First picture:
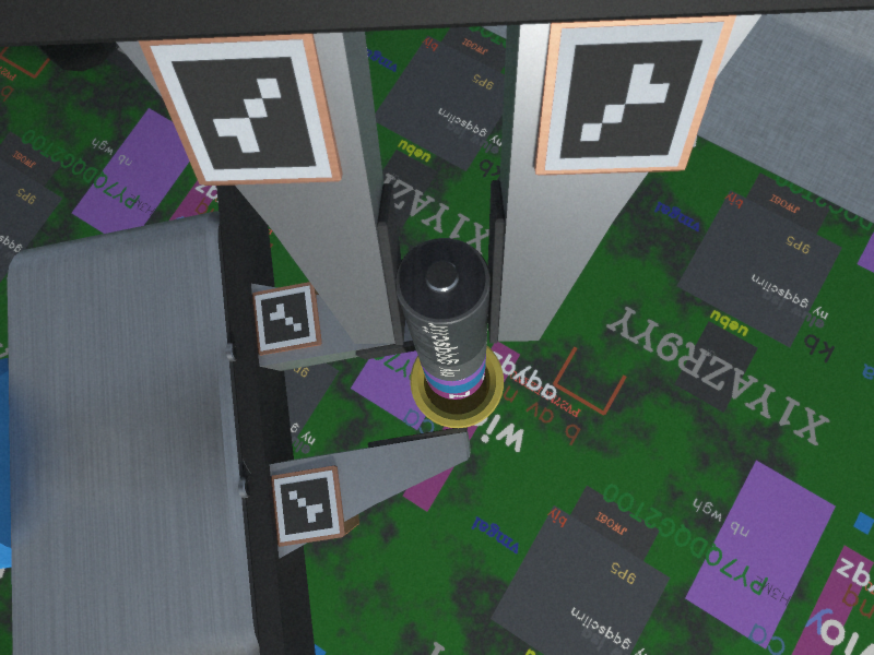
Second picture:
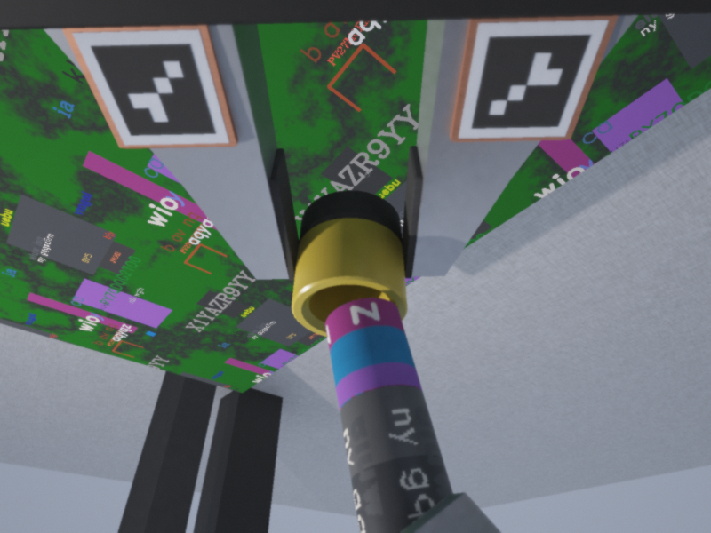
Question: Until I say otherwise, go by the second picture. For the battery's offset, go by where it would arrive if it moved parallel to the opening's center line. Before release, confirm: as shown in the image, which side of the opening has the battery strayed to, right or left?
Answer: Right

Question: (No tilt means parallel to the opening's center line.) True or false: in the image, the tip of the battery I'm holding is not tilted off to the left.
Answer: False
